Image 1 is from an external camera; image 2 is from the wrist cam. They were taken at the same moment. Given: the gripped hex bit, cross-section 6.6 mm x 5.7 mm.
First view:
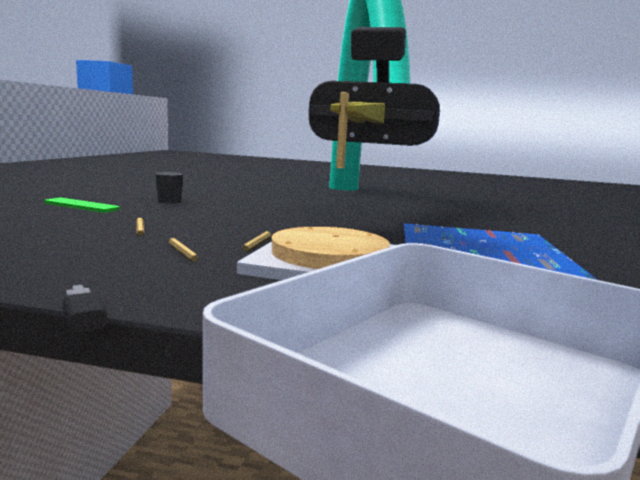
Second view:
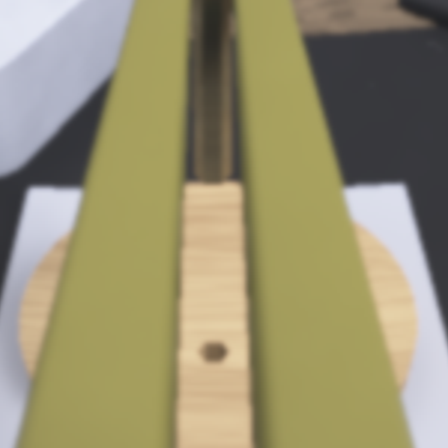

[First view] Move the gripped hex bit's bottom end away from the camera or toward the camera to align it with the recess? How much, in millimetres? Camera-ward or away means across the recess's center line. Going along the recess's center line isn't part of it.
0.0 mm
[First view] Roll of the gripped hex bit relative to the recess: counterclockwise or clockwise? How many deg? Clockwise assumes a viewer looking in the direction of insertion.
Hard to tell from this view: somewhere between 24.0° clockwise and 7.0° counterclockwise. A closer look or another angle would help.
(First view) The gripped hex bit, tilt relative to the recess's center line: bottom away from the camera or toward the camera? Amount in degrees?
0.0°
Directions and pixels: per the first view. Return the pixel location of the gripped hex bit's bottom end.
[340, 167]
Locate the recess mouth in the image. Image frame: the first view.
[336, 236]
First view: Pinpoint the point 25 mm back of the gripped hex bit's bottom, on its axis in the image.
[342, 135]
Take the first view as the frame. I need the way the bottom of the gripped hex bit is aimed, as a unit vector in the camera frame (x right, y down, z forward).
[-0.06, 0.97, 0.23]
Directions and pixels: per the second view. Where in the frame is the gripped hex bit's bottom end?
[212, 176]
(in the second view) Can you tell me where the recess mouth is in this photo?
[213, 351]
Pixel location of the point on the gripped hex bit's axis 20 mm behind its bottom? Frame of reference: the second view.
[212, 90]
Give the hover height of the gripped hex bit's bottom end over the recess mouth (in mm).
55.3
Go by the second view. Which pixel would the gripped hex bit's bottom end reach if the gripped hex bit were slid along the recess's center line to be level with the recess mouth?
[214, 351]
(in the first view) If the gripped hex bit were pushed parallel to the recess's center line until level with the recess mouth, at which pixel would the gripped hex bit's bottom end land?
[335, 236]
